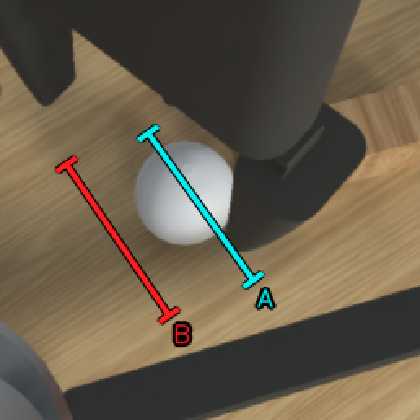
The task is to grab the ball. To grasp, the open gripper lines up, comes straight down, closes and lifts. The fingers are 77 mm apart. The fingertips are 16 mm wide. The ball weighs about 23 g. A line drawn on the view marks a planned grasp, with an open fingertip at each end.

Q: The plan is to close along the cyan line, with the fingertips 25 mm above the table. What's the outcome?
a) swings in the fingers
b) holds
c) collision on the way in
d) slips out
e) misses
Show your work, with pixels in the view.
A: Open fingertips: [148, 133] and [253, 280]
Way in: clear.
The fingers overlap it by 16 mm from their tips.
Width at the pads: 39 mm
Once gripped, the pads press on it about 10° from head-on.
Weight: about 23 g
Center of mass: [185, 194], 1 mm horizontally from the middle of where it's gripped
The pads can hold that.
Answer: b
